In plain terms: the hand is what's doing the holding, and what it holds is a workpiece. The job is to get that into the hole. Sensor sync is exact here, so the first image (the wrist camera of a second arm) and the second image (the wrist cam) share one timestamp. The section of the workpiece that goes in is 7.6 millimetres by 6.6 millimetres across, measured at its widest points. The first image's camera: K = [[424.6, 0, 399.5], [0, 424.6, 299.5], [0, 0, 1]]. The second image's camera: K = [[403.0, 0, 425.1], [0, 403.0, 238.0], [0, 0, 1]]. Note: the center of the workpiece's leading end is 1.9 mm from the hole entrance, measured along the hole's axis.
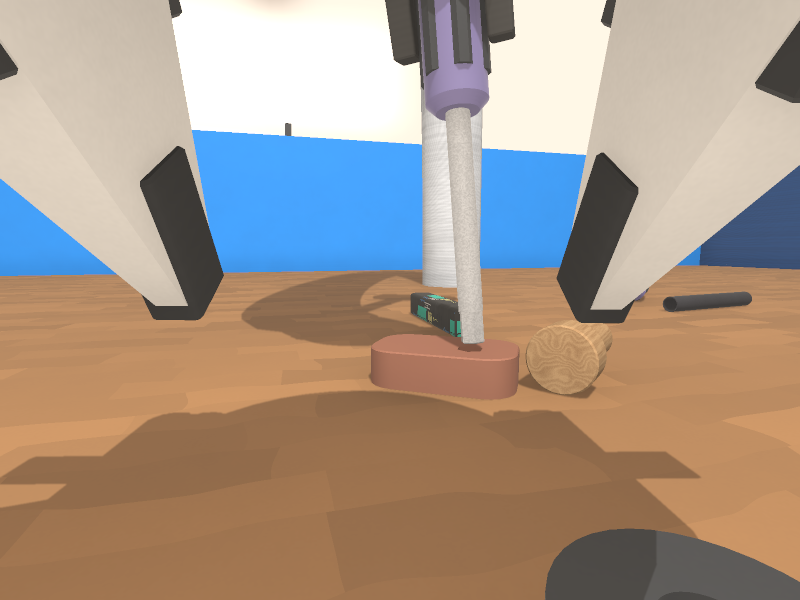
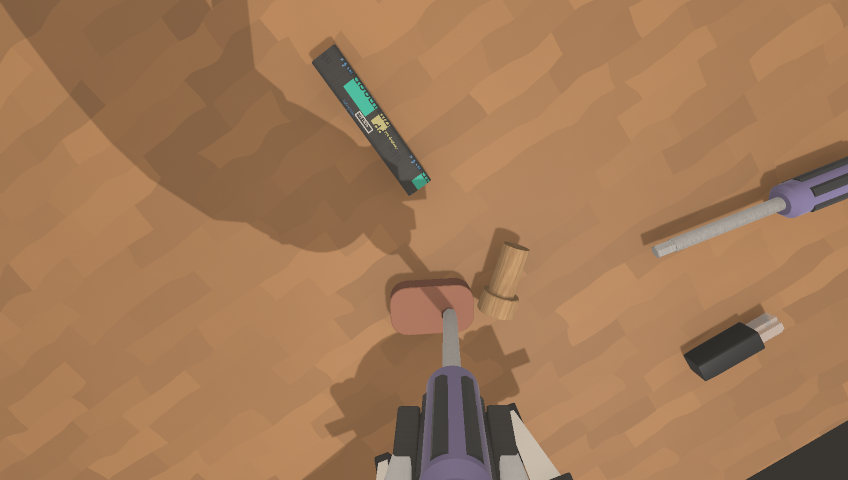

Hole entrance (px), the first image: [469, 348]
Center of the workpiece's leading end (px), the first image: [472, 342]
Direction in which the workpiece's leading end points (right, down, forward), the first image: [0.07, 1.00, 0.04]
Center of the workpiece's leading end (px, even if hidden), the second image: [449, 314]
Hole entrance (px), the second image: [448, 314]
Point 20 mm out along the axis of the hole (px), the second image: [452, 330]
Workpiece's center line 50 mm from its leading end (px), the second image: [451, 357]
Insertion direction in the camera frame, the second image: [-0.05, -0.24, 0.97]
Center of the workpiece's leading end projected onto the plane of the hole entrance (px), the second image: [449, 312]
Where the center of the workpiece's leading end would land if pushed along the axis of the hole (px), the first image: [472, 348]
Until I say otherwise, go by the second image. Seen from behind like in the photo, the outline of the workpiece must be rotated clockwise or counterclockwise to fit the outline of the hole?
clockwise
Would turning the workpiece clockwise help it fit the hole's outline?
Yes.
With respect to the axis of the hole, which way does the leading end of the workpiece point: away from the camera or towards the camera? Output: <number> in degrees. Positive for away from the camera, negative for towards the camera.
4
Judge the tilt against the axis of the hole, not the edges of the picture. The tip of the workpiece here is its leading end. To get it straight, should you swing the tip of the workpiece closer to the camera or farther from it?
closer
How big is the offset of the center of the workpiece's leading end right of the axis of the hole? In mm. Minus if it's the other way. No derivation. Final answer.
0.9
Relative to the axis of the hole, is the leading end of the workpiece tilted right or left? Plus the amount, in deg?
Right, 5 degrees
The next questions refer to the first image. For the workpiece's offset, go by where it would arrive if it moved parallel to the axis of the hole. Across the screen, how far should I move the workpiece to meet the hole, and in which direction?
0.9 mm to the left
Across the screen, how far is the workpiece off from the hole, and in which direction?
0.9 mm to the right
